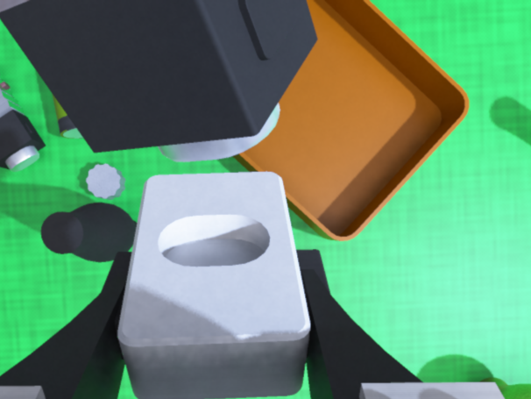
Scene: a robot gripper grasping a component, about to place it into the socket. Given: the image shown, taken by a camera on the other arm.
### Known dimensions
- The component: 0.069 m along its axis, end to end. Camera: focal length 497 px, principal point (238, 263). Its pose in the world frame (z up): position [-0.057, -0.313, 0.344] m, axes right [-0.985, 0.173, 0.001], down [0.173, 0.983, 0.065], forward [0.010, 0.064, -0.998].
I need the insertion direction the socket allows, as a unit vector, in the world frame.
[0.12, 0.77, -0.62]
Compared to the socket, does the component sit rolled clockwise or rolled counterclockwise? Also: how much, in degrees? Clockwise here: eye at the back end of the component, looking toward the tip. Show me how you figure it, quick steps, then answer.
Across its tip, its midline runs from (172, 137) to (274, 125)
Matched to the socket, that would run from (164, 154) to (278, 108)
So it's rolled about 28° clockwise
Final answer: 28 deg clockwise
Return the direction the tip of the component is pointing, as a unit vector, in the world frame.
[-0.25, 0.76, -0.59]
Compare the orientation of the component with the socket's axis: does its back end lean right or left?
Left
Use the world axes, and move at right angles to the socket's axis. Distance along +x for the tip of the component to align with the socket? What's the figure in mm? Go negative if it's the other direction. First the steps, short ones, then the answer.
Move right ≈ -1.9 mm, along [-0.99, 0.13, -0.04]
Move to the far side ≈ 1.4 mm, along [-0.05, -0.62, -0.78]
x: -1.9 × -0.99 + 1.4 × -0.05 = 1.8 mm
Final answer: +1.8
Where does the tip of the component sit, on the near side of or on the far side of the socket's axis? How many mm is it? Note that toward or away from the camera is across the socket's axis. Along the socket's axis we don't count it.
1.4 mm to the near side
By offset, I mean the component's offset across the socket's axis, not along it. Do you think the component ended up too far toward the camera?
Yes
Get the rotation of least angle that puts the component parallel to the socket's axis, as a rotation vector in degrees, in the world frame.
[-1, -14, -17]
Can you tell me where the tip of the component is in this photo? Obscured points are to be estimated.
(219, 132)
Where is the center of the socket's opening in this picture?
(214, 239)
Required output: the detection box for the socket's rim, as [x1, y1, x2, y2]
[158, 214, 269, 266]
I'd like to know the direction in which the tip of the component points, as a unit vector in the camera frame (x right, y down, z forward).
[0.38, 0.67, 0.64]
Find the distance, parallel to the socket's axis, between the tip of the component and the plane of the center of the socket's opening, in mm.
23.2 mm
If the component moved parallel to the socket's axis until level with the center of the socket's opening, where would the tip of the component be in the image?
(224, 243)
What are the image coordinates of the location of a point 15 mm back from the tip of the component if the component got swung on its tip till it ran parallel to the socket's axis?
(215, 33)
